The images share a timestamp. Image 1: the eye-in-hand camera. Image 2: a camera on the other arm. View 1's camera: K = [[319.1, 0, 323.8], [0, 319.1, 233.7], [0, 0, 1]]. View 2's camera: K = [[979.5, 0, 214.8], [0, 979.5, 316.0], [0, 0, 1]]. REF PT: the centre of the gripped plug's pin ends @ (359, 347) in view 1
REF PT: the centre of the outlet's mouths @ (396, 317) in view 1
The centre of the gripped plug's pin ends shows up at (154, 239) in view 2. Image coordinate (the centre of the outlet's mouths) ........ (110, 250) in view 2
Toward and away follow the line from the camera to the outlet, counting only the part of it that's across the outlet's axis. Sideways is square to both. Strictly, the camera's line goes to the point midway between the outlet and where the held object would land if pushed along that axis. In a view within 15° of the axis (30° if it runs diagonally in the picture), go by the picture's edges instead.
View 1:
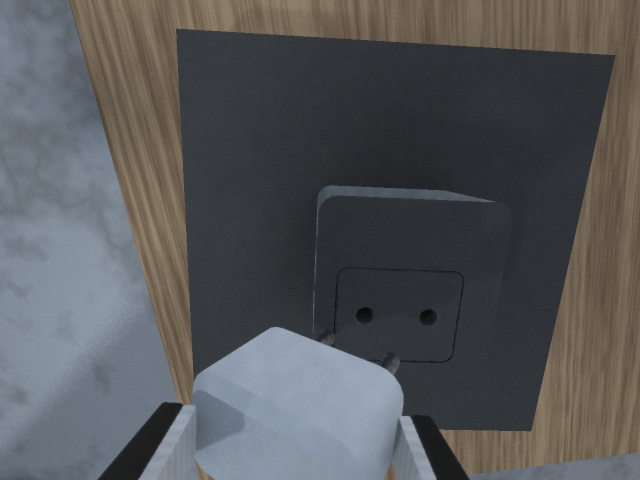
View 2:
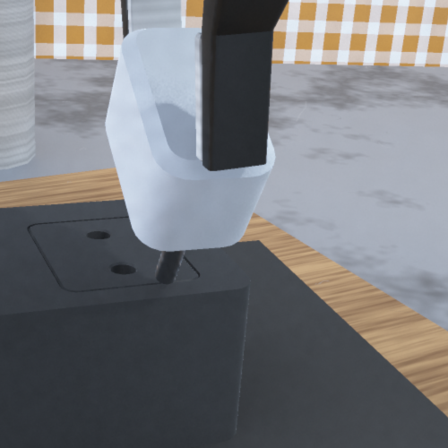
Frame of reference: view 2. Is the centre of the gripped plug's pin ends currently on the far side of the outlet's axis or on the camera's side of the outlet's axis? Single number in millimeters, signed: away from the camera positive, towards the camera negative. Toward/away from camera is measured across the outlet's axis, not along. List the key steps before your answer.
View 2: tip at (154, 239), outlet at (110, 250)
View 1: tip at (359, 347), outlet at (396, 317)
Let g be the gap along the axis, d the offset away from view 2's camera, and s the offset to the right in view 2
s ≈ 9.2 mm
In view 2 it looks 2.7 mm out along the axis: 0.92 g + 0.4 d - 0.01 s = 2.7
In view 1 it looks -13.0 mm across the axis (right is positive): 0.66 d - 0.75 s = -13.0
Solving: g = 7.1 mm, d = -9.2 mm
Final answer: -9.2

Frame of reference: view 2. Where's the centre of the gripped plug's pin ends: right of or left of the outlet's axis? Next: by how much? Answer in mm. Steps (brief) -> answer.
Tip at (154, 239), outlet at (110, 250)
Gap along the axis ≈ 7.0 mm
Pushed straight in, it lands at (152, 270)
Its miss has a component of 43.1 px right
Scale that way ≈ 4.7 px/mm
Offset = 43.1 / 4.7 = 9.2 mm
Final answer: 9.2 mm right

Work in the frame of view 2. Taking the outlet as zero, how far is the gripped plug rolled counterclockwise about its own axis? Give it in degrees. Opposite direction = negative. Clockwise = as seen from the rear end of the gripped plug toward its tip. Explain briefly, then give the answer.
Across its tip, its midline runs from (144, 239) to (163, 238)
Matched to the outlet, that would run from (144, 240) to (163, 238)
So it's rolled about 2° clockwise
Final answer: -2

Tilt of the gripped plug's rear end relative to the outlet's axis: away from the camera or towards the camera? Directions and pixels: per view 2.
towards

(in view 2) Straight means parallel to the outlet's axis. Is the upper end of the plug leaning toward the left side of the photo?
No

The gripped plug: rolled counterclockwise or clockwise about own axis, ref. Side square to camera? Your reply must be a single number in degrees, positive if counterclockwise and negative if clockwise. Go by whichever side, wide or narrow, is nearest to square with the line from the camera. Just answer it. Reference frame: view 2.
27

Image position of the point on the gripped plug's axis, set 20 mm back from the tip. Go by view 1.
(323, 387)

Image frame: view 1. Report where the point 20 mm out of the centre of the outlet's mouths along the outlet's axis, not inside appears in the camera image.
(418, 357)

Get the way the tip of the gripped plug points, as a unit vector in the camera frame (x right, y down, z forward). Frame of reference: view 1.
[0.49, -0.15, 0.86]

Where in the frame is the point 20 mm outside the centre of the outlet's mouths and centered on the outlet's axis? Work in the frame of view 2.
(112, 162)

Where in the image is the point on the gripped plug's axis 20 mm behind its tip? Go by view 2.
(173, 176)

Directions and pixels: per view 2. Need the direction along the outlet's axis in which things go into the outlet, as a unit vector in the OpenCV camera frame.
[-0.07, 0.89, 0.45]

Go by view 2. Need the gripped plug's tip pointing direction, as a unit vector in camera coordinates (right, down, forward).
[-0.23, 0.53, 0.81]

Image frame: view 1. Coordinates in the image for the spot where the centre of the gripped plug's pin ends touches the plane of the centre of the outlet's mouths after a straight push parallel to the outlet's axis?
(356, 333)
